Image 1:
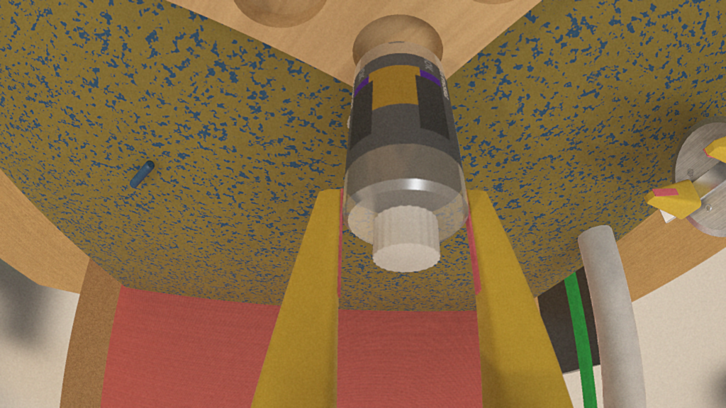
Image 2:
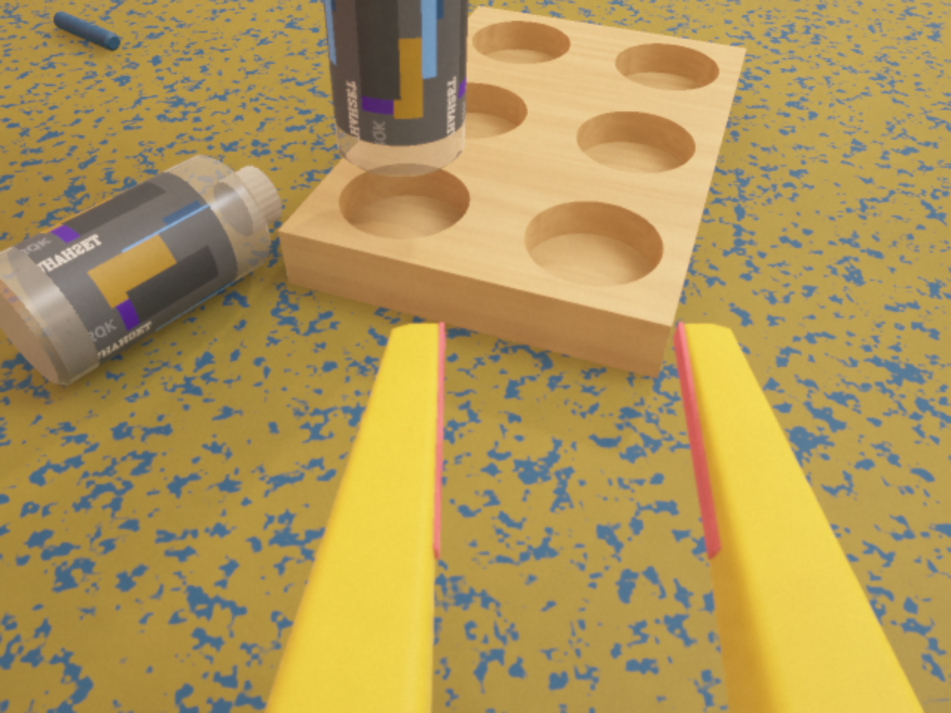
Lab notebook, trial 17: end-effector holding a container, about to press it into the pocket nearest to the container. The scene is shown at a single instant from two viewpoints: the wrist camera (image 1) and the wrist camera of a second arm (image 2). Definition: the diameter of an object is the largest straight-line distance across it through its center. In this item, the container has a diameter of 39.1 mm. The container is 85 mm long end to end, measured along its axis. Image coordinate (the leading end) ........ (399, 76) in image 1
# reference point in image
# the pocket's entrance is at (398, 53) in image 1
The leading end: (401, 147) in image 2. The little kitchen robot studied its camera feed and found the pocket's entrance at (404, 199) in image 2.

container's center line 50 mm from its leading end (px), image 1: (403, 164)
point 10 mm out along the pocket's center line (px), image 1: (399, 65)
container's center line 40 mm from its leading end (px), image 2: (396, 15)
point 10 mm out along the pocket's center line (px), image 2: (403, 172)
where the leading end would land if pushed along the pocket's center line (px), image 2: (404, 197)
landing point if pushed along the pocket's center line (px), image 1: (396, 53)

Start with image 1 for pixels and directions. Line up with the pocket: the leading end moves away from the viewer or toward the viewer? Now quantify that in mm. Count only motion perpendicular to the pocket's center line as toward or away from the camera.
away, 0.2 mm

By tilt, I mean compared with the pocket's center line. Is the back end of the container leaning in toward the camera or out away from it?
toward

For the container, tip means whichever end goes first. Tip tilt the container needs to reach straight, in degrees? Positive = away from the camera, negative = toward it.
-2°

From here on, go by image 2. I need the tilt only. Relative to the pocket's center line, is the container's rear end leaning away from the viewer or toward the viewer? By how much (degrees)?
away, 2°
